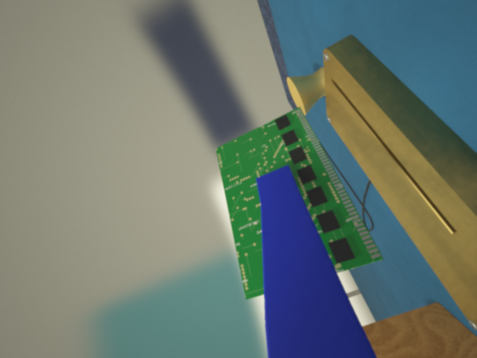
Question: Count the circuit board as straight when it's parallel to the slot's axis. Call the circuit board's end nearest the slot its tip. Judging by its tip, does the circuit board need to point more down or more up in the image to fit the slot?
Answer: up
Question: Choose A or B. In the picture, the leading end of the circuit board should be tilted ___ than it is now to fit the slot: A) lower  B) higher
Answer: B
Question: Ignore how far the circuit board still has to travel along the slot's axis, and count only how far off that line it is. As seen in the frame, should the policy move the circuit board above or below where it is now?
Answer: Above
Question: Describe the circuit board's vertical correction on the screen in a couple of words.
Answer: Move it up
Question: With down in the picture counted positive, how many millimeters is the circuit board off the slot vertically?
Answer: 2.4 mm
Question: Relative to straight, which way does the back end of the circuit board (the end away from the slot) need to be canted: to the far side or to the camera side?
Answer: Camera side
